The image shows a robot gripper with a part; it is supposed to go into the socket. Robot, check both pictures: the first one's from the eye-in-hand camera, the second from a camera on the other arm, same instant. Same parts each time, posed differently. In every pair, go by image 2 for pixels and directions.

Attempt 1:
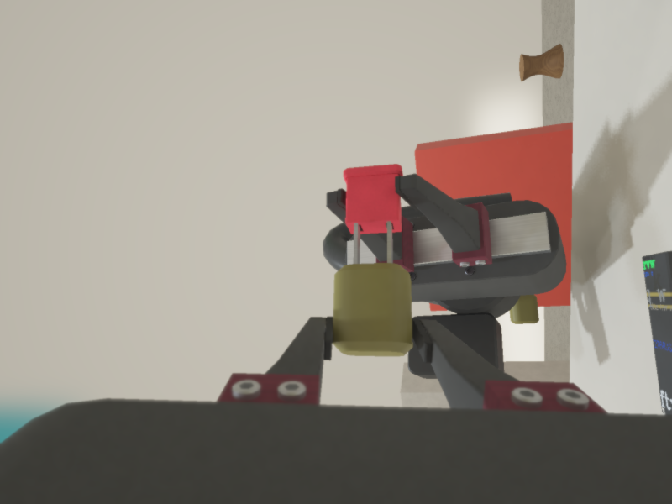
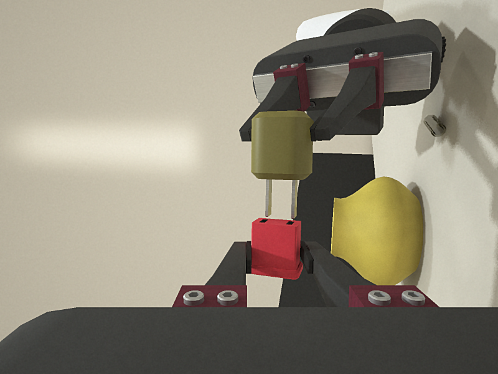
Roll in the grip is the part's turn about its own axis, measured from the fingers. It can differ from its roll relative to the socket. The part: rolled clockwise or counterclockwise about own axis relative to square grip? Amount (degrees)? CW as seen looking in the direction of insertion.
12° counterclockwise
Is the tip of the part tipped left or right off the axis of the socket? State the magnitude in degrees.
0°
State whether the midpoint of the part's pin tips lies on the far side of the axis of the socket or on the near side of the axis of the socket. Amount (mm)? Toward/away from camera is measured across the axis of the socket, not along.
6.2 mm to the far side
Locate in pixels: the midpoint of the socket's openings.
(276, 221)
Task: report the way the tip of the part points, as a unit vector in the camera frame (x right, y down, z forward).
[-0.01, 1.00, 0.10]

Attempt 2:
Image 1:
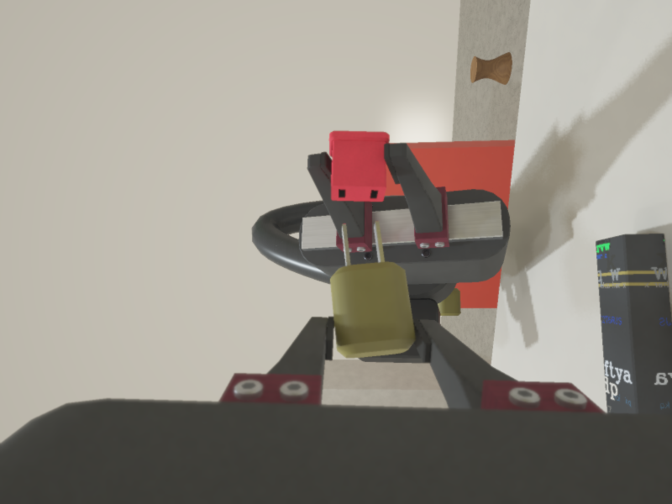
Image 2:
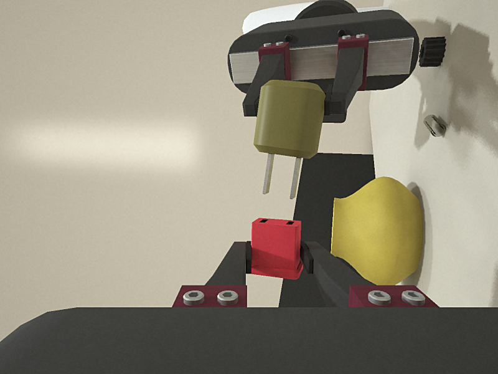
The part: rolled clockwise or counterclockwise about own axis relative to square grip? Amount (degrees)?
0°
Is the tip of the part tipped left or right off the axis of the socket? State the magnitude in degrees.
7° left
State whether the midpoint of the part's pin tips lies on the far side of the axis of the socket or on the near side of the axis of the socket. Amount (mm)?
1.7 mm to the near side
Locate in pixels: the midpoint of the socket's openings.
(276, 221)
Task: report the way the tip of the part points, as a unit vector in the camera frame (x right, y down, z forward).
[-0.13, 0.98, 0.13]

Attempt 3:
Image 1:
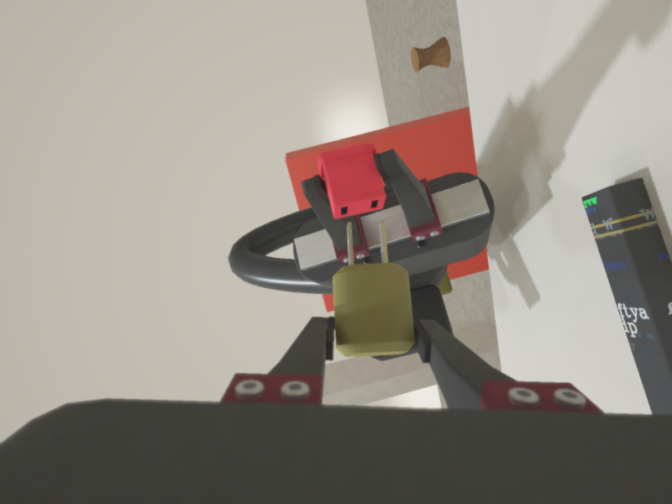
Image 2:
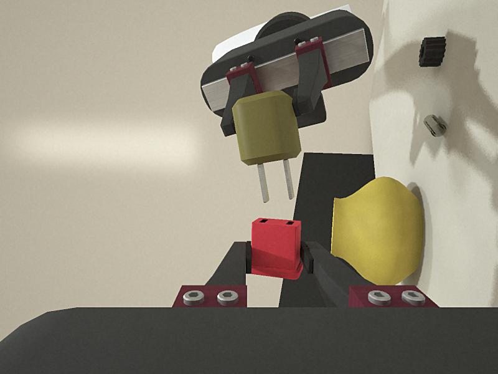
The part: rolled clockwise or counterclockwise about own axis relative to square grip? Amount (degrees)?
0°
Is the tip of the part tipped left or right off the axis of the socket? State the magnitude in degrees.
11° right
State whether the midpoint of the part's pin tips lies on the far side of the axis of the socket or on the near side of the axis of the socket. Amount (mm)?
5.5 mm to the far side
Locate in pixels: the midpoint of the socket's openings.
(276, 221)
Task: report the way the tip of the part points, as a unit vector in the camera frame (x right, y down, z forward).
[0.17, 0.98, 0.07]

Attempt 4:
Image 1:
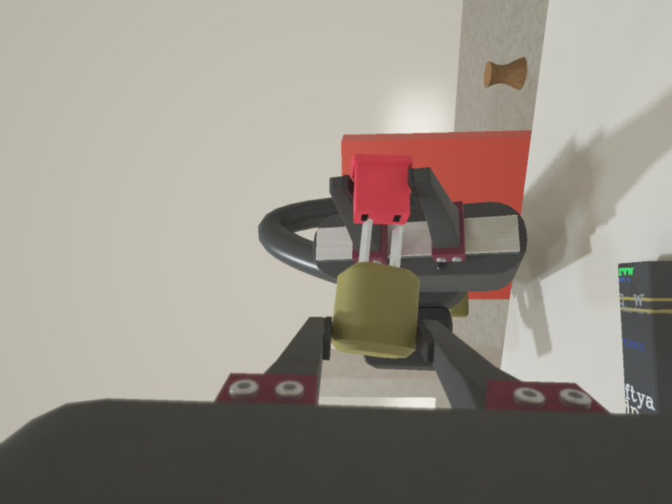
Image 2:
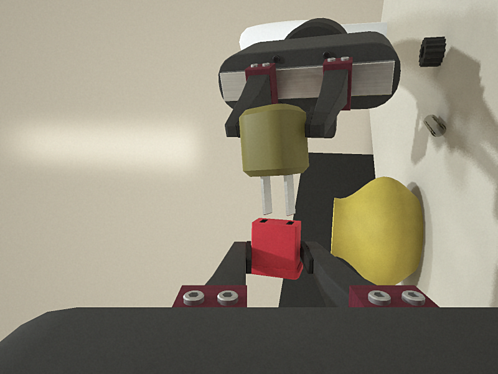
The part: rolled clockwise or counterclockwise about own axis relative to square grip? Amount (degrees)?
18° clockwise
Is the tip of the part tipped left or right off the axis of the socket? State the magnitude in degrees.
5° right
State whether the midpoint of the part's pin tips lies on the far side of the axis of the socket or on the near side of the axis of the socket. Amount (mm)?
1.8 mm to the far side
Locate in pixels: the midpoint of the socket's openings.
(276, 221)
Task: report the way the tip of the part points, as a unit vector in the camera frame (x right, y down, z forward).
[0.07, 1.00, 0.07]

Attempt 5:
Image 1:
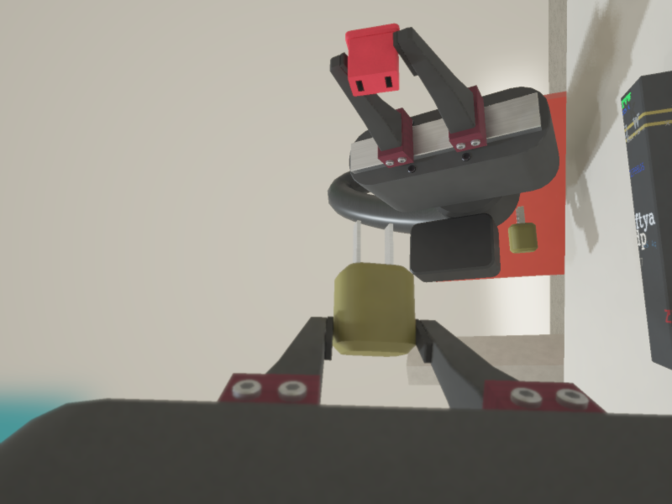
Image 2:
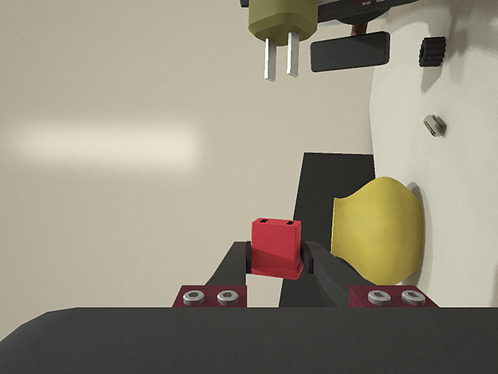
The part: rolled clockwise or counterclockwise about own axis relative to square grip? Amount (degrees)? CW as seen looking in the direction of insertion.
11° clockwise
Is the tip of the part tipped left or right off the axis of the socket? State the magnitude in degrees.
0°
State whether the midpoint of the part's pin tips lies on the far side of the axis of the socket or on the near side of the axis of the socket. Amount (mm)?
3.4 mm to the far side
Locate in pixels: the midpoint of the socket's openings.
(276, 221)
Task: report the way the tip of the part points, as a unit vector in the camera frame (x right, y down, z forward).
[-0.02, 1.00, 0.06]
